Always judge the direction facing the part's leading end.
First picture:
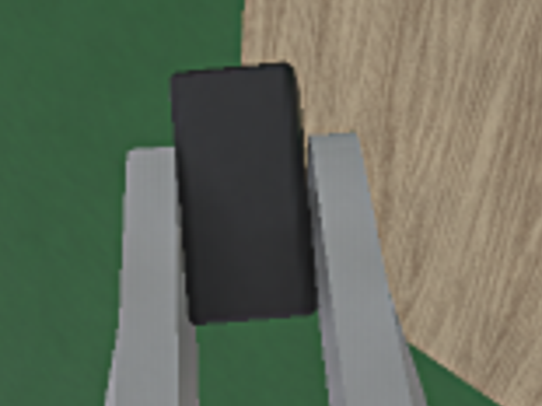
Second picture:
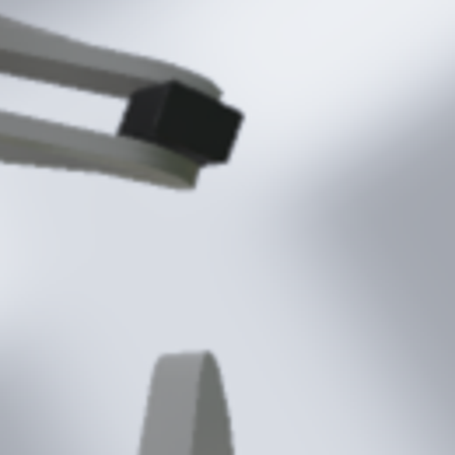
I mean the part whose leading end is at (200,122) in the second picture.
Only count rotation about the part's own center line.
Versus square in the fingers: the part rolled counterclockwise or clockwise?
Clockwise
